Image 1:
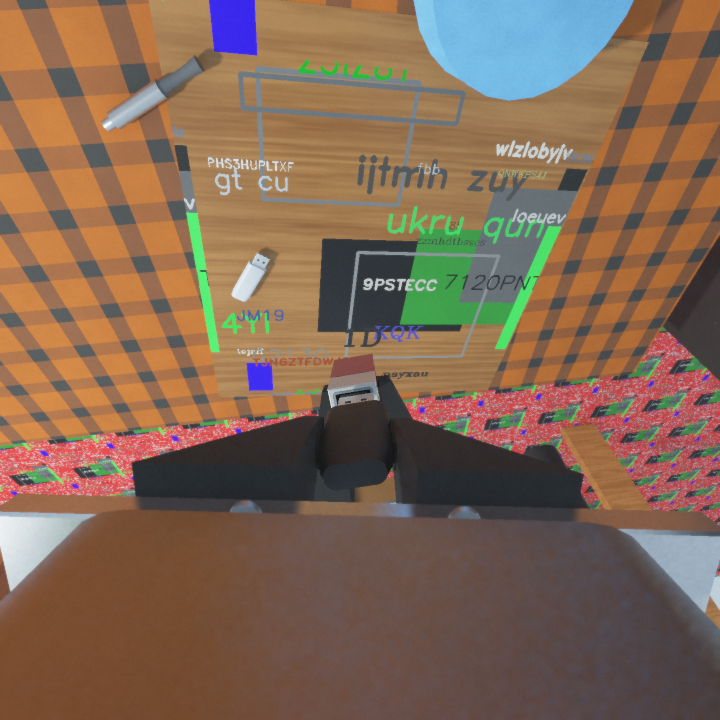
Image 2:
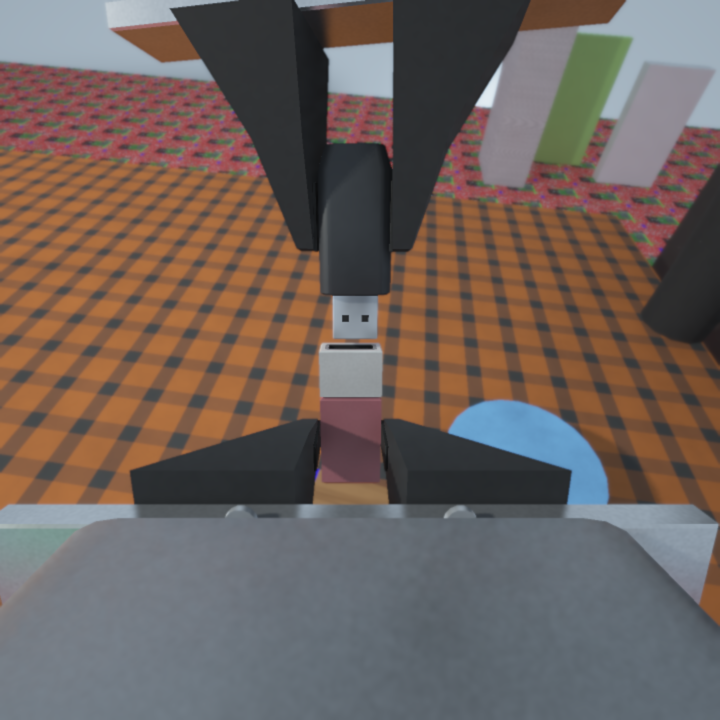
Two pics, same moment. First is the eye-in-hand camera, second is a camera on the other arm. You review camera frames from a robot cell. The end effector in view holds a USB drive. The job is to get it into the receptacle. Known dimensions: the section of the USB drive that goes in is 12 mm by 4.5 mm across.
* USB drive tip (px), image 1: [357, 401]
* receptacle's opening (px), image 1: [353, 398]
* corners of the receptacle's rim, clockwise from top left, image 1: [335, 394], [370, 389], [372, 401], [337, 407]
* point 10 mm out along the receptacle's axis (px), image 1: [353, 409]
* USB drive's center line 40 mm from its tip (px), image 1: [355, 457]
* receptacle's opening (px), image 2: [350, 346]
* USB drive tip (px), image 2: [355, 337]
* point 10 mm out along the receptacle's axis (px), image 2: [350, 311]
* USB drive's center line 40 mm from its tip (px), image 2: [355, 182]
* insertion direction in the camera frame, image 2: [0.00, 0.96, 0.26]
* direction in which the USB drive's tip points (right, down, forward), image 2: [0.00, 0.96, 0.26]
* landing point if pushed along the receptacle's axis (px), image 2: [355, 347]
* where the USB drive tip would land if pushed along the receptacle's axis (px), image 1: [357, 398]
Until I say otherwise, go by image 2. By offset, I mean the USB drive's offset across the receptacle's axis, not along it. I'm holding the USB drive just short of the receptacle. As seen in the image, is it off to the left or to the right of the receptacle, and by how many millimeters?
To the right, 1.2 mm
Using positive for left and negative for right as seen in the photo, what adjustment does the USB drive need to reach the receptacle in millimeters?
+1.2 mm
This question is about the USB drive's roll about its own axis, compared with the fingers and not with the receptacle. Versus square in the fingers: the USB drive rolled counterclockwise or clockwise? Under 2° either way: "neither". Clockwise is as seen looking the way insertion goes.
counterclockwise
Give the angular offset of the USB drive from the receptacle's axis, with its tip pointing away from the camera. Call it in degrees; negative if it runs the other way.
0
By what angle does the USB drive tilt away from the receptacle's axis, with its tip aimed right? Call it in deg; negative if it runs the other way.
0
